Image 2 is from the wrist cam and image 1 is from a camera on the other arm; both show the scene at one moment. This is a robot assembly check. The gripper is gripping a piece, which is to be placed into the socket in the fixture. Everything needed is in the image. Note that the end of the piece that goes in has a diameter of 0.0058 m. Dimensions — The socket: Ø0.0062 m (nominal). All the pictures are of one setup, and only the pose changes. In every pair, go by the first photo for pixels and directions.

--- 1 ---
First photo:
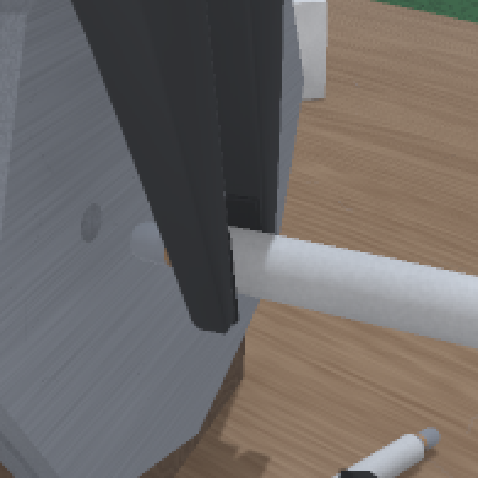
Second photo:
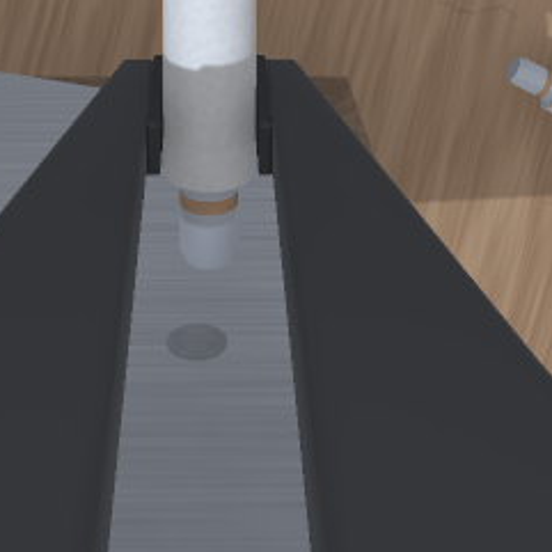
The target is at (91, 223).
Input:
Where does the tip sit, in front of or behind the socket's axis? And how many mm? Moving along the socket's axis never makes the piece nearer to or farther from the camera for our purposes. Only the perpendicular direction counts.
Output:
in front, 0.9 mm

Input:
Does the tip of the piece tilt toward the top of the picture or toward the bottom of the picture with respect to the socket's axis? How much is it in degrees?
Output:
down, 1°

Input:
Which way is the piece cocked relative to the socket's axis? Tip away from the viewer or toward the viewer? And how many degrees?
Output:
away, 1°

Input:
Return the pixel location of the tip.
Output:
(138, 239)

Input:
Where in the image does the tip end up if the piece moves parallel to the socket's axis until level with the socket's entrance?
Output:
(87, 227)

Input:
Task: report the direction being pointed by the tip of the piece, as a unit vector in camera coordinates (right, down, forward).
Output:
[-0.85, -0.20, 0.49]

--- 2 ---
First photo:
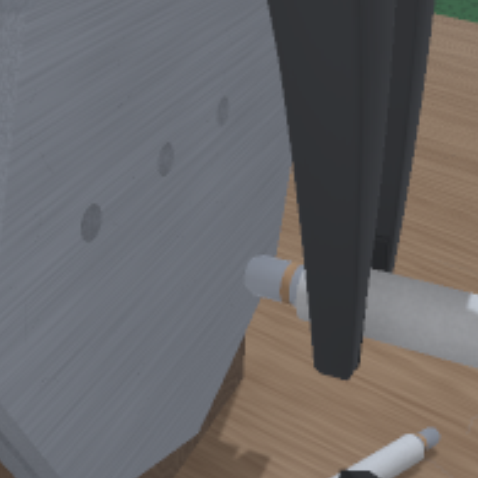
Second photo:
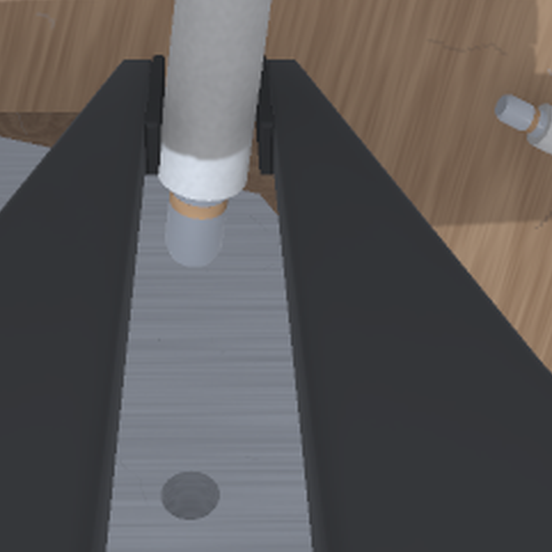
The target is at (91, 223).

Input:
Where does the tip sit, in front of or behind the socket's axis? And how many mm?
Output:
behind, 0.9 mm

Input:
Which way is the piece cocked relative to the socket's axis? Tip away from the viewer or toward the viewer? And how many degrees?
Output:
away, 7°

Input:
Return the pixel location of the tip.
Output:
(251, 273)

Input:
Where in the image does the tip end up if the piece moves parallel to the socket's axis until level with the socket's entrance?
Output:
(91, 234)

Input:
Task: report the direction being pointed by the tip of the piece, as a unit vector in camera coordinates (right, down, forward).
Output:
[-0.78, -0.22, 0.58]

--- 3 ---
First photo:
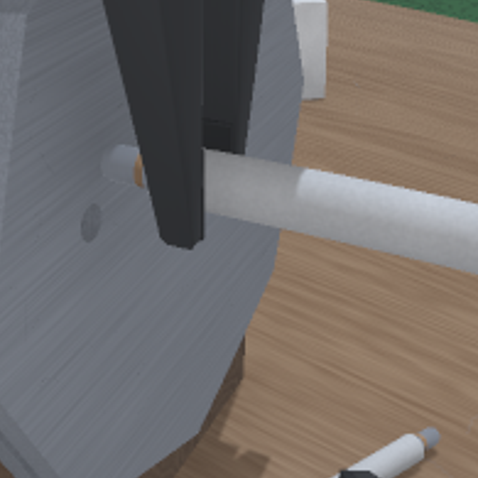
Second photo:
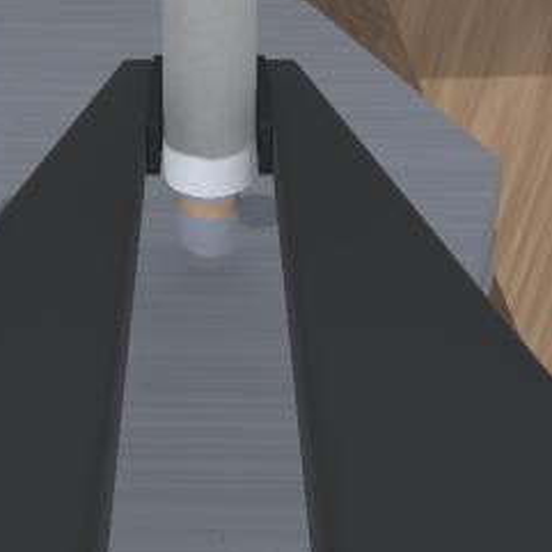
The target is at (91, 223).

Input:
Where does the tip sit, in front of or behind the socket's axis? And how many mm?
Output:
behind, 0.2 mm

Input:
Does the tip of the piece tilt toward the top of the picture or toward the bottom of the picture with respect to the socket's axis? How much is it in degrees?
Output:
0°

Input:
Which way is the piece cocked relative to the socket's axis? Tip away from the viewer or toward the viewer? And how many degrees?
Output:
toward, 1°

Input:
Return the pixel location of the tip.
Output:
(108, 161)

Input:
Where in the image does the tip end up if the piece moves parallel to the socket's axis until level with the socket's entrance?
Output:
(105, 160)

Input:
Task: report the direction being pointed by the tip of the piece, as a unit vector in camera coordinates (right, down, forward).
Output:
[-0.86, -0.23, 0.45]

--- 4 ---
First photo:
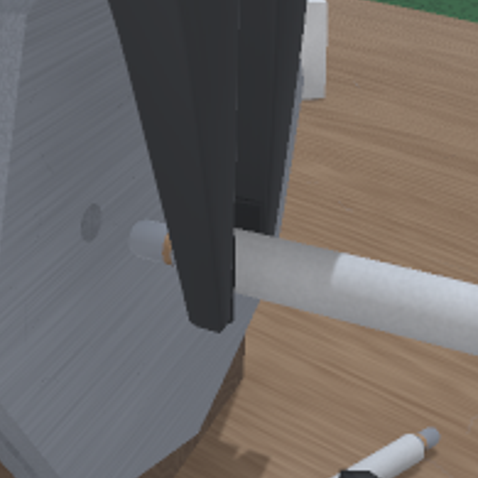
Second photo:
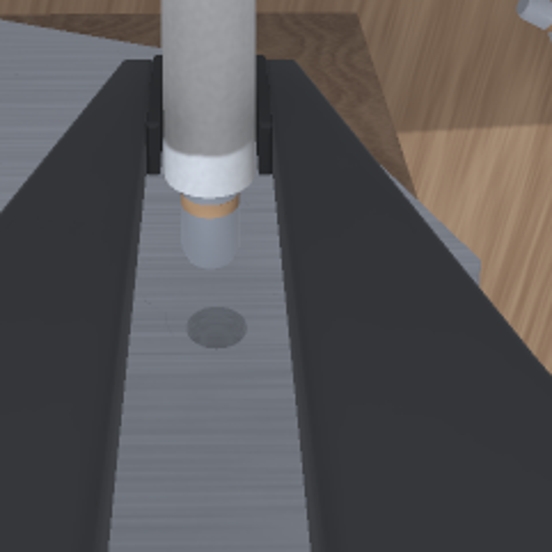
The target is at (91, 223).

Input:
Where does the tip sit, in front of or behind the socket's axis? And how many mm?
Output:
behind, 1.0 mm

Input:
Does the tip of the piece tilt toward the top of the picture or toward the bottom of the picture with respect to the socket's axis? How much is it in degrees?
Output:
0°

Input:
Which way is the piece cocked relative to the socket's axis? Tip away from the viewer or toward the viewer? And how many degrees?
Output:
0°

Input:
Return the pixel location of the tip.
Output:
(136, 236)

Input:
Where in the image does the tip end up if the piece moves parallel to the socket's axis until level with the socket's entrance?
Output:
(93, 226)

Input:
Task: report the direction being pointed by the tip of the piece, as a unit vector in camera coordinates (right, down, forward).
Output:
[-0.85, -0.23, 0.47]

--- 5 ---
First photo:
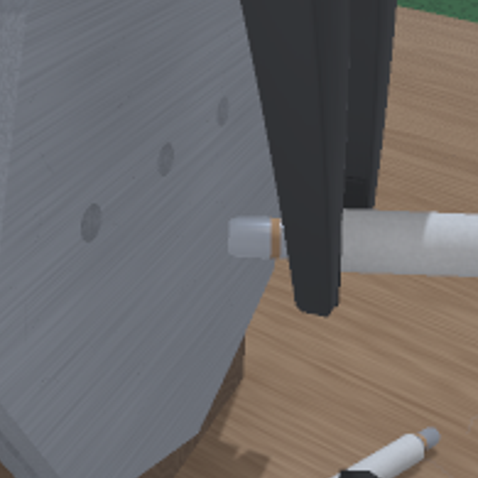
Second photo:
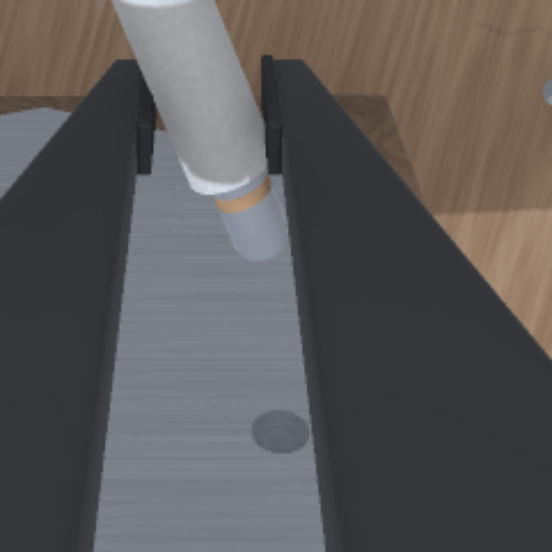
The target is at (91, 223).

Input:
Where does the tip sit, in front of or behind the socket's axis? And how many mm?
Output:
behind, 0.4 mm

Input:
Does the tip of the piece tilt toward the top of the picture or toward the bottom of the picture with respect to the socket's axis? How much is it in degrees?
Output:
down, 11°

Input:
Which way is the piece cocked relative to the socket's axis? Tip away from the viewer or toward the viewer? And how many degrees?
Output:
toward, 18°

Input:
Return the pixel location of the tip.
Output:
(229, 236)

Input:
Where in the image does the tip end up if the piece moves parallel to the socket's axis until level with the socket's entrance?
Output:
(96, 206)

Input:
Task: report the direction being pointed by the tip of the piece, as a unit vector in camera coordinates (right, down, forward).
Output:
[-0.98, -0.04, 0.19]

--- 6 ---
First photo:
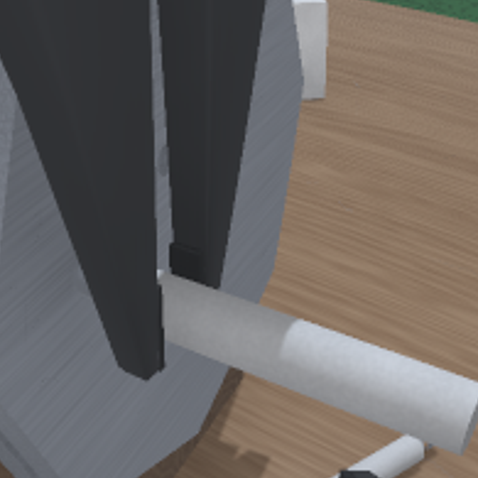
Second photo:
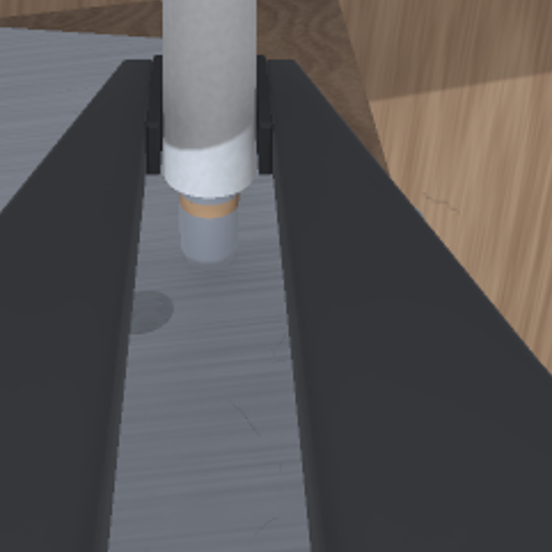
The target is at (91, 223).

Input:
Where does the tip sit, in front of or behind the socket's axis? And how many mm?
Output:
in front, 2.5 mm

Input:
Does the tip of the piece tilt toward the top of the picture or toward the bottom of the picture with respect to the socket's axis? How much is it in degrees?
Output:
up, 4°

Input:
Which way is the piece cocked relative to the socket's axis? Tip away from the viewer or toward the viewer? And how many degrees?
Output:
away, 6°

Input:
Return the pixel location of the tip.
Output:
(81, 274)

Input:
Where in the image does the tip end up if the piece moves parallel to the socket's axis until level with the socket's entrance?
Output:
(70, 271)

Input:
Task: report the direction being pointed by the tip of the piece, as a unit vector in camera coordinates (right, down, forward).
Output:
[-0.78, -0.29, 0.55]
